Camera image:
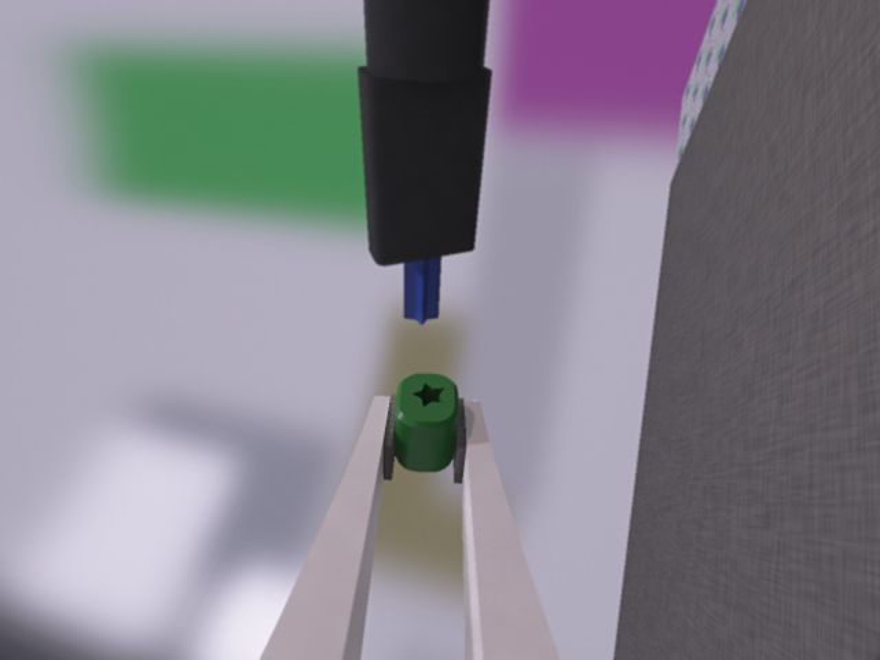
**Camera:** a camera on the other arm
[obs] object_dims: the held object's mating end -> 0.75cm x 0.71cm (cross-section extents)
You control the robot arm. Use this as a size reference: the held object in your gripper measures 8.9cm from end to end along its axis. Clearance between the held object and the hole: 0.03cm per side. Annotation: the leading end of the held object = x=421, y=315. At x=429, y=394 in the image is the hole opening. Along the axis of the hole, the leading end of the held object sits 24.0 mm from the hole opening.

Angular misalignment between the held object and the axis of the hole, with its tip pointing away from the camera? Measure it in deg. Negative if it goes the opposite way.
2
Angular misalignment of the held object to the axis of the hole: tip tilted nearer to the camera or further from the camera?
further
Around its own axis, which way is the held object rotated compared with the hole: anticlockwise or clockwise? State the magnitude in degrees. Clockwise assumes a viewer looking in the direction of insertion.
anticlockwise, 23 degrees
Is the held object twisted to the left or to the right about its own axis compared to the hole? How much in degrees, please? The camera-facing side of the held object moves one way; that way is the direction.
right, 23 degrees
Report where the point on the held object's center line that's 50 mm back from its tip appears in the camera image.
x=426, y=51
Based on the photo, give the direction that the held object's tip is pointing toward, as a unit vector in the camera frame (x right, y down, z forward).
[-0.04, 0.77, 0.64]
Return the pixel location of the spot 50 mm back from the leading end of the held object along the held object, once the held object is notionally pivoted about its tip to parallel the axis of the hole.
x=431, y=49
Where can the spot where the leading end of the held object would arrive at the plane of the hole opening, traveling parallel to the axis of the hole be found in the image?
x=418, y=393
